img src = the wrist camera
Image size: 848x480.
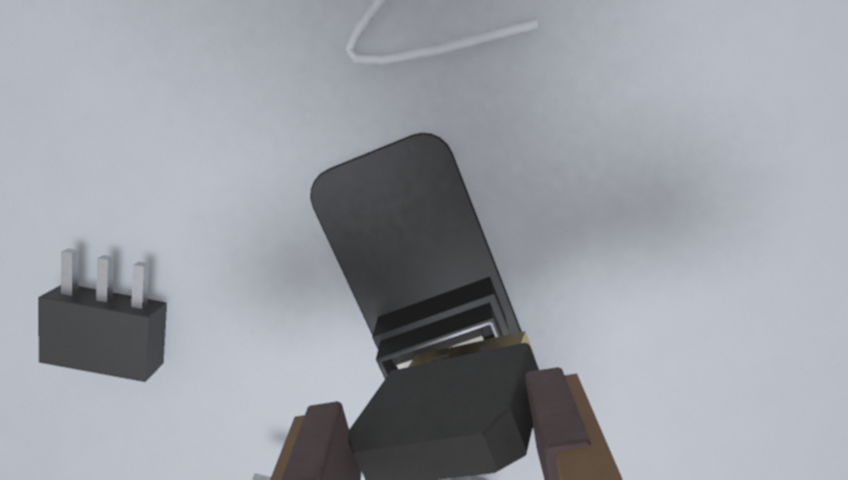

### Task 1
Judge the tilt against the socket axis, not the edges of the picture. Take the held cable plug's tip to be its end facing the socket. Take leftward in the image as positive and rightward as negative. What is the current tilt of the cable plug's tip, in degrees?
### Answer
-16°
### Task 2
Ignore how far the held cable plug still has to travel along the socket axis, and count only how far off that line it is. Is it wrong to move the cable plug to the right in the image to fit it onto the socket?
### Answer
Yes
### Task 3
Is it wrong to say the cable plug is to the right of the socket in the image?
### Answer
No
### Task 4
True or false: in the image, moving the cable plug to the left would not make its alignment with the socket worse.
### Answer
True
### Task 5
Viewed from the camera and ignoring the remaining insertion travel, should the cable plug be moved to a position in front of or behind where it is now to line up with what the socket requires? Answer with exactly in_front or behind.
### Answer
behind
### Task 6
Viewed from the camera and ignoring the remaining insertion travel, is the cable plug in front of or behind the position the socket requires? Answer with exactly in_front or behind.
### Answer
in_front
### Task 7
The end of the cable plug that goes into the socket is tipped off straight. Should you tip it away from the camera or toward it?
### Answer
away
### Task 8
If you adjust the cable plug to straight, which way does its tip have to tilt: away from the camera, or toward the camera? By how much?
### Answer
Away from the camera, 2 degrees
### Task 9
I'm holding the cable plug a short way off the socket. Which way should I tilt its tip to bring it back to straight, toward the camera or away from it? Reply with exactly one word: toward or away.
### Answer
away
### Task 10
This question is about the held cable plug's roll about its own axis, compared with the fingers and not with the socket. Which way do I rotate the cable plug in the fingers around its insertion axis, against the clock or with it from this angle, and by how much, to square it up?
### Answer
With the clock, 11°
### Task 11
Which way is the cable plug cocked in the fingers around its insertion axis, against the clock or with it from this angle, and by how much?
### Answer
Against the clock, 11°
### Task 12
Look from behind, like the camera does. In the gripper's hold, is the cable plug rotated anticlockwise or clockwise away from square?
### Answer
It's rotated anticlockwise by 11 degrees.
